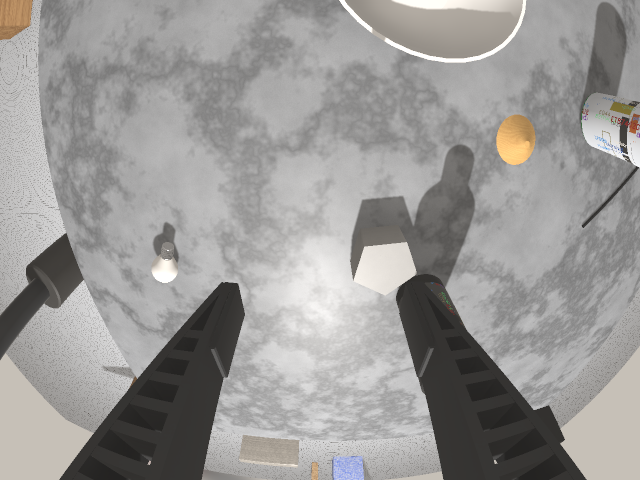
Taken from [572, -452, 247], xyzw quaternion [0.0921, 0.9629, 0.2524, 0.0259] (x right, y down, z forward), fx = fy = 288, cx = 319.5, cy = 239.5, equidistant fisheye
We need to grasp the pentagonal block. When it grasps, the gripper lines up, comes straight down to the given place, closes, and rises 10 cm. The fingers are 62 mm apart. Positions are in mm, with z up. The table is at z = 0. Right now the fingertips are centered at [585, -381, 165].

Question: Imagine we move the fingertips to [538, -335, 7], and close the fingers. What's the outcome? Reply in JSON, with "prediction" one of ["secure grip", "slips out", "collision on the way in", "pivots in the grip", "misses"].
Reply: {"prediction": "misses"}

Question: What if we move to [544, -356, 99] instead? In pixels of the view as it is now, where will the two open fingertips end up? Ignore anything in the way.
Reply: [344, 247] and [440, 247]

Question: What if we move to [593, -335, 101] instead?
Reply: [275, 288] and [369, 288]

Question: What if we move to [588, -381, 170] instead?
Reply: [231, 307] and [396, 307]

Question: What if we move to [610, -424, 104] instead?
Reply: [201, 165] and [317, 160]
